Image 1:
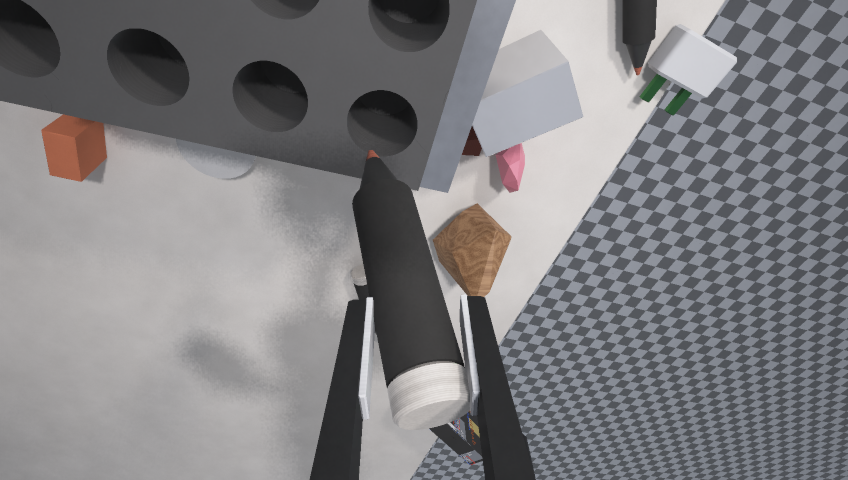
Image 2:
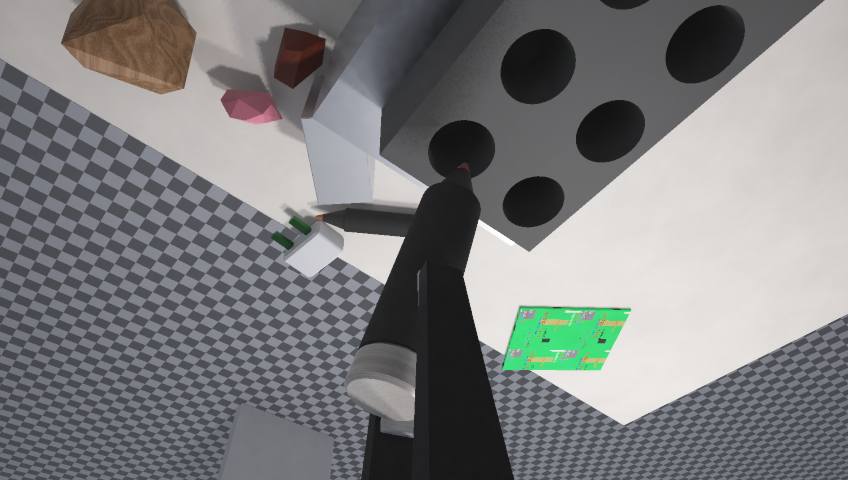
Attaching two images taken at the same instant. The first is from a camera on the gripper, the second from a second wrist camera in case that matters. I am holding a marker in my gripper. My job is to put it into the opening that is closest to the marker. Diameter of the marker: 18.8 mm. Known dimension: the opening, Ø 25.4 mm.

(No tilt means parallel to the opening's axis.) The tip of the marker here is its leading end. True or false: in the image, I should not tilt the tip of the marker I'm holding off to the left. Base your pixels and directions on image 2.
False
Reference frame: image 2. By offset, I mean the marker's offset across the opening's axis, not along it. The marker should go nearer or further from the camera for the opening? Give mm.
Further, 4 mm.
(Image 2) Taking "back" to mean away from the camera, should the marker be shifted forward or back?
back
